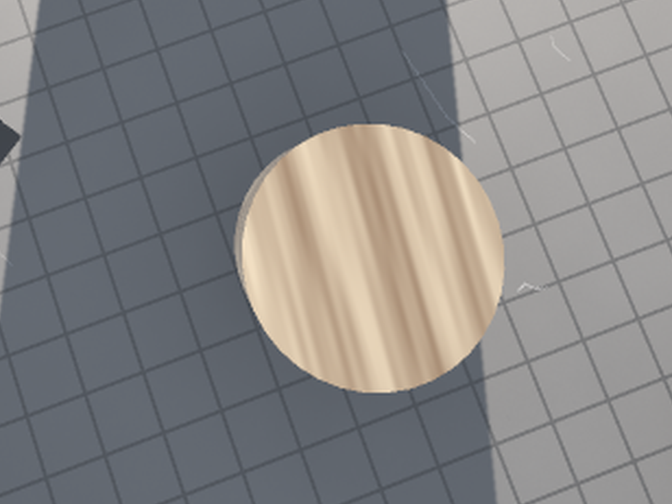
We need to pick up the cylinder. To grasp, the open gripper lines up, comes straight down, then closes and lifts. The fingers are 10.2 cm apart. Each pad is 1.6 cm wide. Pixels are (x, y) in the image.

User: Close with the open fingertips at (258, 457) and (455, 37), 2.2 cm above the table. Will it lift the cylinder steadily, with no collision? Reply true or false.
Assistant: true
